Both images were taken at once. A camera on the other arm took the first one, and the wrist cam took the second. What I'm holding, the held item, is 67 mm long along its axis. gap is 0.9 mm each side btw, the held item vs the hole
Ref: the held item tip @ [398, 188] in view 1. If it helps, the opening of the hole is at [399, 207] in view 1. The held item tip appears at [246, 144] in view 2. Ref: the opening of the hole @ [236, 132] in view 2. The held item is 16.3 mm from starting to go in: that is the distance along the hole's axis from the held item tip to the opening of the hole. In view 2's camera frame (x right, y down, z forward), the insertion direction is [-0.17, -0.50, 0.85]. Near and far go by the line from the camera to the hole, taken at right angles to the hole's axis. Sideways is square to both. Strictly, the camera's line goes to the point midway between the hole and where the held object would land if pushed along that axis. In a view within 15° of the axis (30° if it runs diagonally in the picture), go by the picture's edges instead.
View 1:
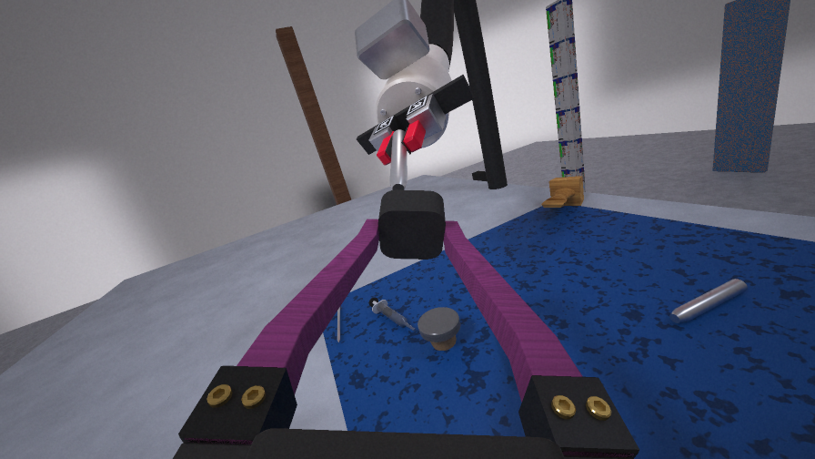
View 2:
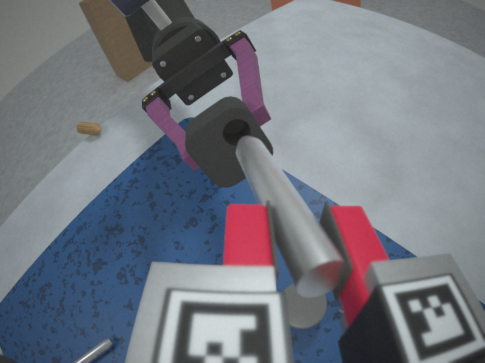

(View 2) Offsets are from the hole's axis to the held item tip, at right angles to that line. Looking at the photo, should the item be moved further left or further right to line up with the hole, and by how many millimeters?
Further left, 1.6 mm
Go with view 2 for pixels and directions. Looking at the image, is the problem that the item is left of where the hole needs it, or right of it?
It's right of it.
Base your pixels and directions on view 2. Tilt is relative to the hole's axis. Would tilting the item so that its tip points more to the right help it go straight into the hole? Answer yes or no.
yes
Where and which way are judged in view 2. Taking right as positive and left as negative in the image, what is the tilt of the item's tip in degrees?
-2°
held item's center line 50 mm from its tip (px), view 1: [399, 147]
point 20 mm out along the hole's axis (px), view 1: [401, 185]
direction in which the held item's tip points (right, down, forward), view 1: [0.01, 0.68, -0.73]
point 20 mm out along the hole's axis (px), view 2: [244, 150]
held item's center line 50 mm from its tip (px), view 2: [293, 226]
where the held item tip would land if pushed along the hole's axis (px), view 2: [239, 130]
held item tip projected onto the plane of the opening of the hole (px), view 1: [396, 206]
